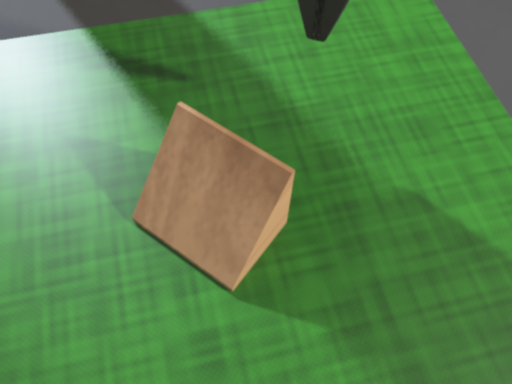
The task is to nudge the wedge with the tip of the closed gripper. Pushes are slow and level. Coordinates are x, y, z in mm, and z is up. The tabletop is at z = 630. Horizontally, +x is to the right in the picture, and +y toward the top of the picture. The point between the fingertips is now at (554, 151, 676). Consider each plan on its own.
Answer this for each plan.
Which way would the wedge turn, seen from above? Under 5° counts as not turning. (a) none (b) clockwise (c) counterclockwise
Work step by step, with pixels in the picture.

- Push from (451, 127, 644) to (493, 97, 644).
Center of mass: (216, 195)
Path: (98, 121) to (180, 175)
Looking along the push, its line passes 1 mm right of the center of mass.
That leaves almost no lever to turn it.
Answer: a

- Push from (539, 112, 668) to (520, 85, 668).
Center of mass: (216, 195)
Path: (284, 116) to (238, 167)
Looking along the push, its line passes 8 mm left of the center of mass.
Pushing on the left turns it clockwise.
Answer: b
